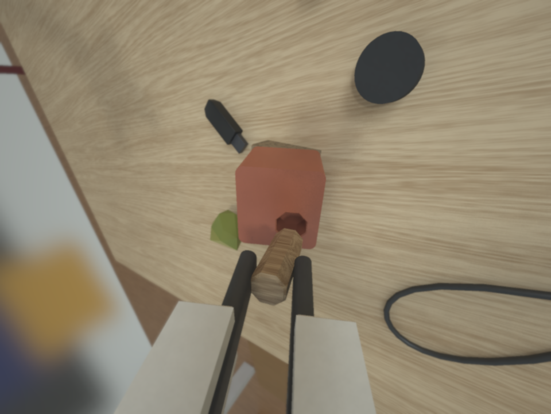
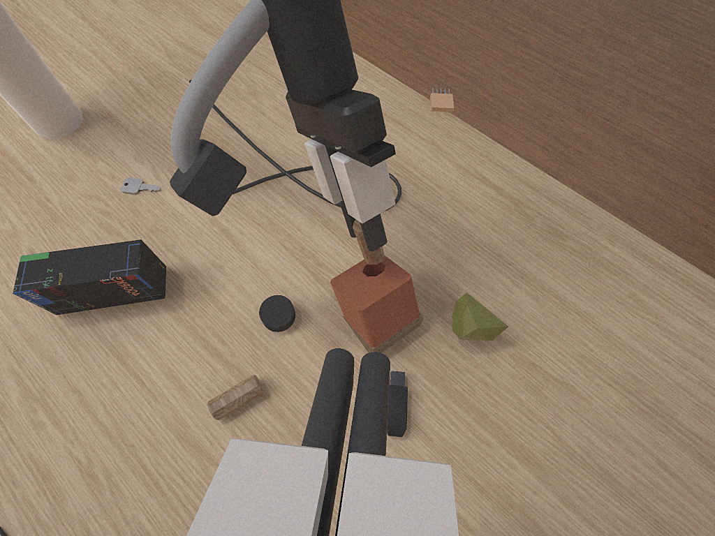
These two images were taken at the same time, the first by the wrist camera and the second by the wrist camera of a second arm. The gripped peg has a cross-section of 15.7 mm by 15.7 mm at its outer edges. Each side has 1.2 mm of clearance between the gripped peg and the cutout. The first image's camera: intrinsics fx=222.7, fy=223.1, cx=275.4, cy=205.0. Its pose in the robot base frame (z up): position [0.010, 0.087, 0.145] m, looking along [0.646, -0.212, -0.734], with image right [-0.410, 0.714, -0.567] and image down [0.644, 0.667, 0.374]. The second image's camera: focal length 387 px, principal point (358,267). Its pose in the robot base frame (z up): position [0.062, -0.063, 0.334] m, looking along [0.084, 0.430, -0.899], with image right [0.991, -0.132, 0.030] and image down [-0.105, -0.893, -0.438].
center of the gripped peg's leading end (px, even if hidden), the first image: (289,240)
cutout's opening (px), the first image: (291,226)
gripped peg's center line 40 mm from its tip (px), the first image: (267,288)
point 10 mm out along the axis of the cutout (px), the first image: (290,236)
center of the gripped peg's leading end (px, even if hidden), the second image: (374,257)
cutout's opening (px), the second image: (373,268)
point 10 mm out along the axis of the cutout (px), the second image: (371,259)
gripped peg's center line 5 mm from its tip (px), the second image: (373,253)
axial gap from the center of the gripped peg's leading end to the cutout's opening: 9.9 mm
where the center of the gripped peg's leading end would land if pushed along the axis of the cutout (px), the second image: (377,266)
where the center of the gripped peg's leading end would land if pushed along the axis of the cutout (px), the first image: (289,230)
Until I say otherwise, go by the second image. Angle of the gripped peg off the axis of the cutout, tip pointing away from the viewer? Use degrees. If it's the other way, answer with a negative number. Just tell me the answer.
11
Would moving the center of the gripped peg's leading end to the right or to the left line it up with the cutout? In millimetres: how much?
left, 3.2 mm
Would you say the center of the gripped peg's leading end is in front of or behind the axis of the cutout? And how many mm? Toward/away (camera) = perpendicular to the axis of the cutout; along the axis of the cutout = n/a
behind, 0.7 mm
